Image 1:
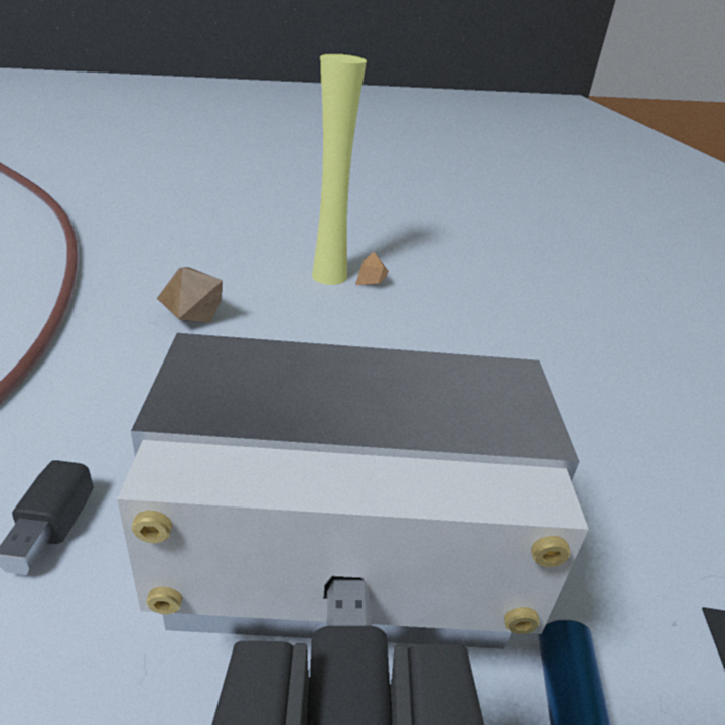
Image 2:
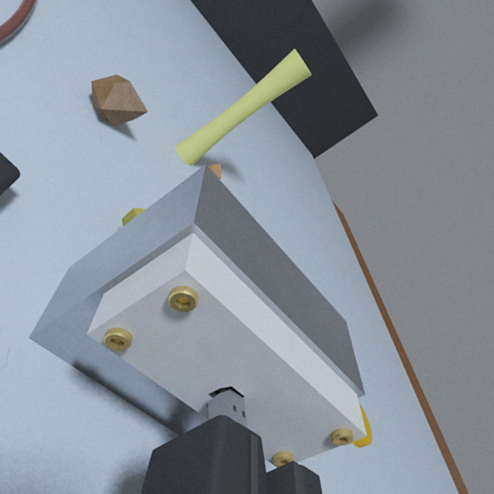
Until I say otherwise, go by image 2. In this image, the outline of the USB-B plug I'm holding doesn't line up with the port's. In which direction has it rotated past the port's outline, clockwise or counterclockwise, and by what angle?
Counterclockwise, 4°.
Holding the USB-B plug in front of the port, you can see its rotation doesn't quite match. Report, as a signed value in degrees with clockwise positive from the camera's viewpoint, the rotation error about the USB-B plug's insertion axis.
-4 degrees
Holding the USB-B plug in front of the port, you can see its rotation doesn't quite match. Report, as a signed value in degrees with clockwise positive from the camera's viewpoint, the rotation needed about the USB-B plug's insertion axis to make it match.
+4 degrees
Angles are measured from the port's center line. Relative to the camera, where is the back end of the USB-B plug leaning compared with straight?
Toward the camera
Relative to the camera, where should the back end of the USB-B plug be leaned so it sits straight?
Away from the camera
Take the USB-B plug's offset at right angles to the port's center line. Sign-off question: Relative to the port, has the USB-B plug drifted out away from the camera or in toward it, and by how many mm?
Out away from the camera, 0.8 mm
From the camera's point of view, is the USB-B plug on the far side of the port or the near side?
The far side
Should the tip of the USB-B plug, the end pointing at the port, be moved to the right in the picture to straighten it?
Yes
